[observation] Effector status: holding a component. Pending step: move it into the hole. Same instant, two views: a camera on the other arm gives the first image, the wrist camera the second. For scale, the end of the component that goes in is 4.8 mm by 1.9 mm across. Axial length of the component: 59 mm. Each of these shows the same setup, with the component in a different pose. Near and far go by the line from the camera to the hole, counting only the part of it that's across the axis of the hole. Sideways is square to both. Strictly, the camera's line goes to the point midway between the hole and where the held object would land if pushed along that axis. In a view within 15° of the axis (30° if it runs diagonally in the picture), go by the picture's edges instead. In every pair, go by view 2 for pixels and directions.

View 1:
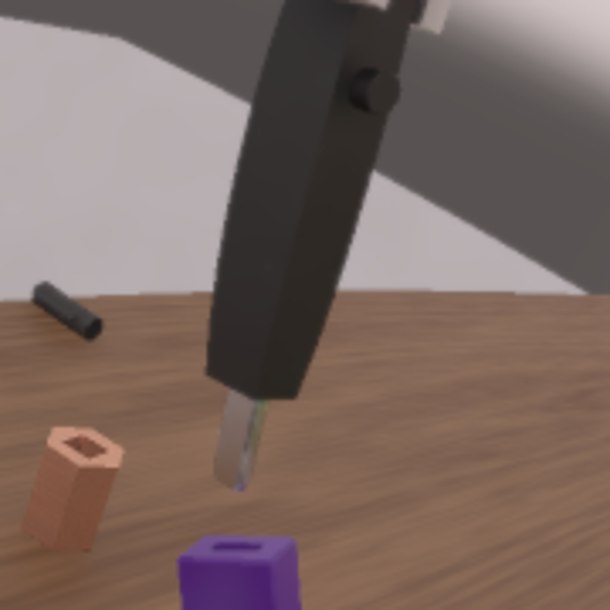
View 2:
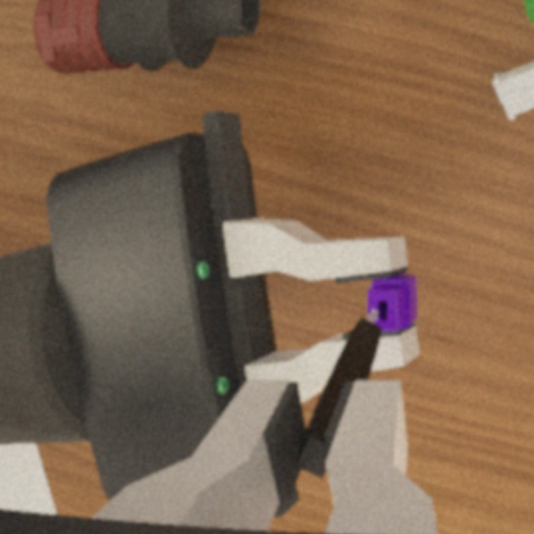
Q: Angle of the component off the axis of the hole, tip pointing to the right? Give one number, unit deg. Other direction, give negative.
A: 0

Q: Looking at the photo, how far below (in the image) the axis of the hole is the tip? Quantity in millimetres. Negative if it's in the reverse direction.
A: 0.2

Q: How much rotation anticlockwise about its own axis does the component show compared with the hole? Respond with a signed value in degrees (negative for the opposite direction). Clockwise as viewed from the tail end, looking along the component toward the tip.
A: -30
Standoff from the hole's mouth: 7.0 mm

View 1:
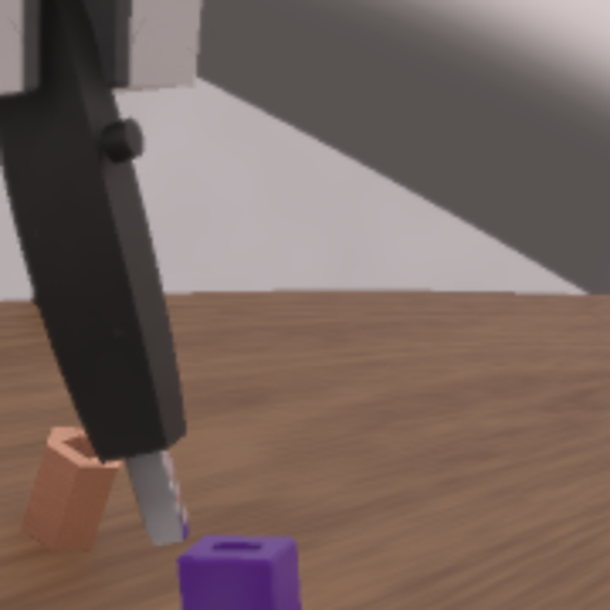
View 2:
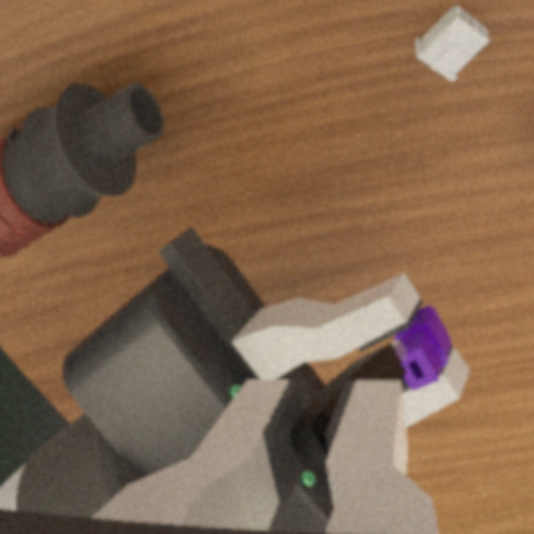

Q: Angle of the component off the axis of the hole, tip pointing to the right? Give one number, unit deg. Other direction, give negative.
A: 10

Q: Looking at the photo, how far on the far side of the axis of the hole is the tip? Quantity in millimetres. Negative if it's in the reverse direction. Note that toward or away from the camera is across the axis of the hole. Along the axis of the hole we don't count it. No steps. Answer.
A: -5.3
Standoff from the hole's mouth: 0.5 mm

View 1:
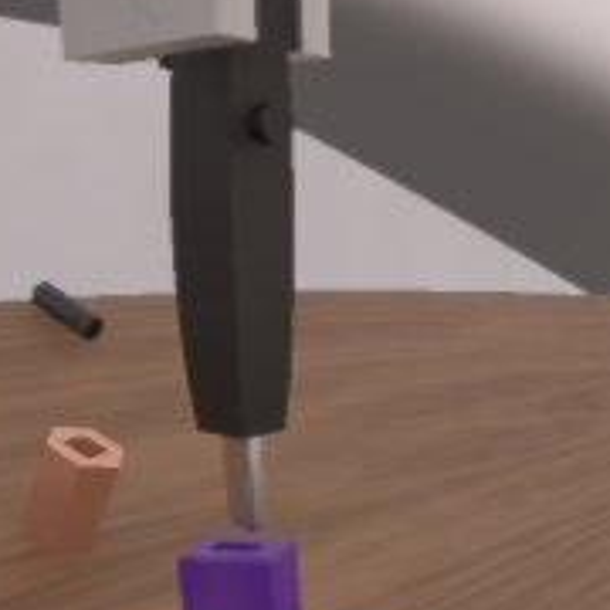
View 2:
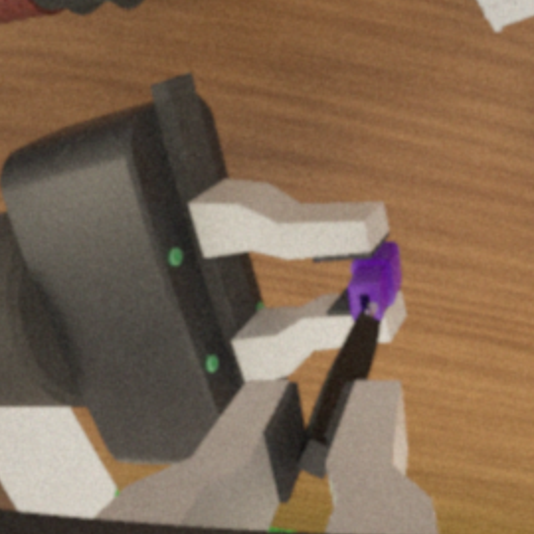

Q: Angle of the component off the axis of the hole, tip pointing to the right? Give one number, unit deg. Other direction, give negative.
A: 0

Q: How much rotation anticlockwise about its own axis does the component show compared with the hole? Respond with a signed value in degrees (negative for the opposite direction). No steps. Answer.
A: -32
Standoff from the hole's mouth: 1.5 mm

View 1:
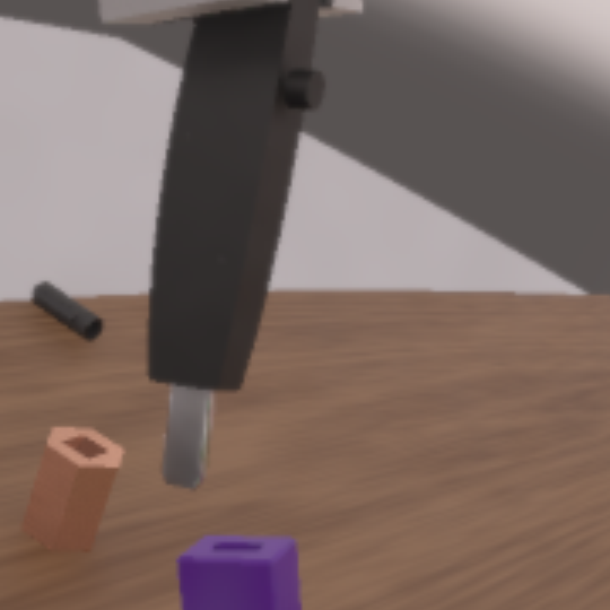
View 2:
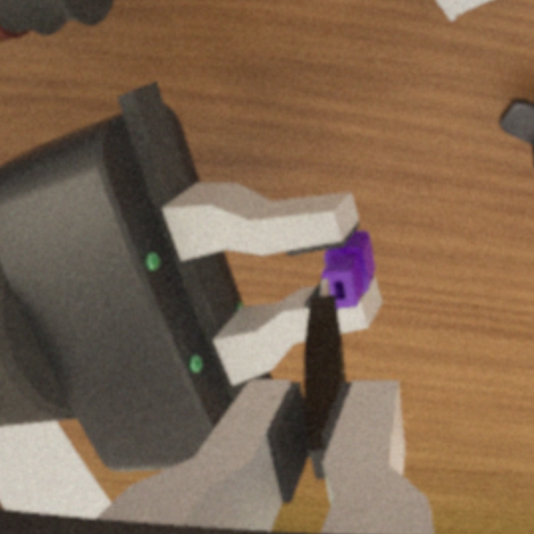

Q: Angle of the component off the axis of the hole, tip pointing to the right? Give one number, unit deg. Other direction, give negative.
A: -12

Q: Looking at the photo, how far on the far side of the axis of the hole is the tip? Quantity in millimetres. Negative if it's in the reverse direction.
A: -3.7

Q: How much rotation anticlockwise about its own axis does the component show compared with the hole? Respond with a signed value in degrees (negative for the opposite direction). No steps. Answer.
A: -4
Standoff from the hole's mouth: 6.8 mm

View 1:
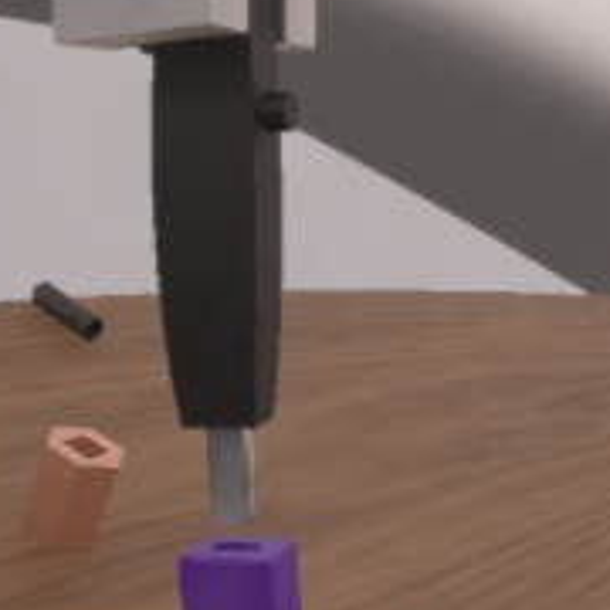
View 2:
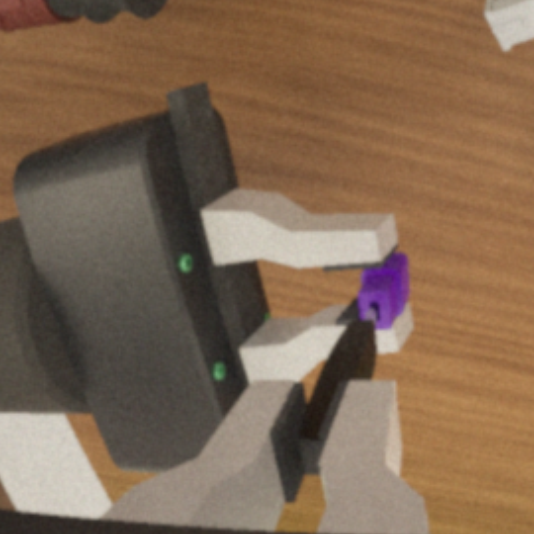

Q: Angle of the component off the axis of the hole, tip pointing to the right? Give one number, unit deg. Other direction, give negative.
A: 0

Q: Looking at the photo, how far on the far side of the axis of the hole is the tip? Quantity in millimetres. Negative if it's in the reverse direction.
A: 0.0

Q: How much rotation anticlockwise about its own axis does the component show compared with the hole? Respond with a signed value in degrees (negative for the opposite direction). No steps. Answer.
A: 0
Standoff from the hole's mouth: 2.7 mm

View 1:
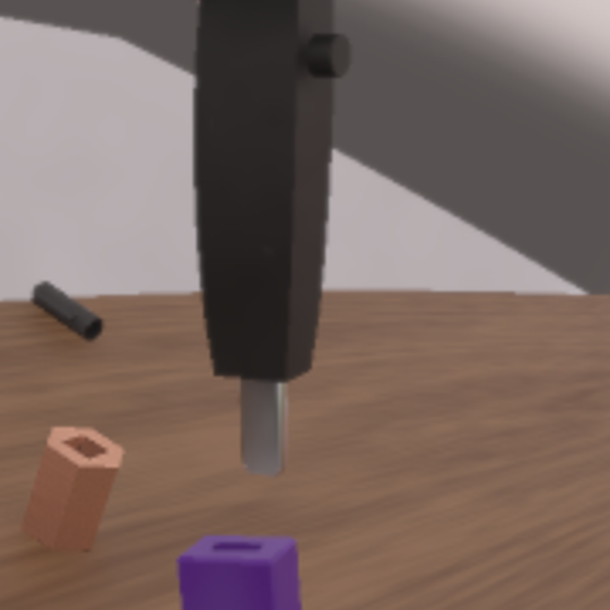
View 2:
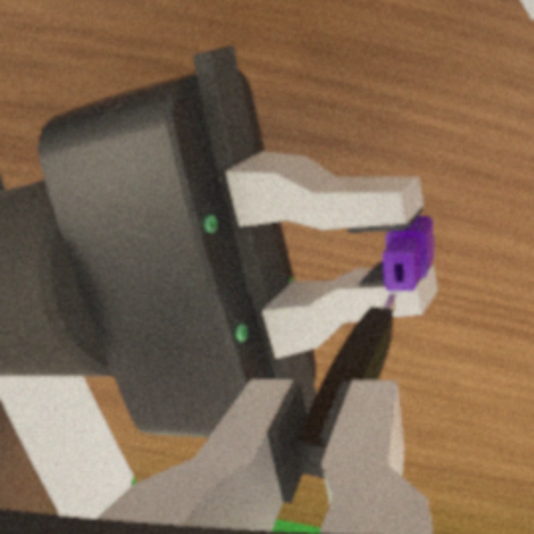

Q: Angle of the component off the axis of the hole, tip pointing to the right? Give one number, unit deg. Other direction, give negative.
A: 2

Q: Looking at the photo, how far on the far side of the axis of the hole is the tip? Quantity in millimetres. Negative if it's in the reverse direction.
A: 3.5

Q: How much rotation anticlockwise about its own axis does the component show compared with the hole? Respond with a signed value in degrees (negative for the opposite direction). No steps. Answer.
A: -8
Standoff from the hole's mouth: 8.0 mm
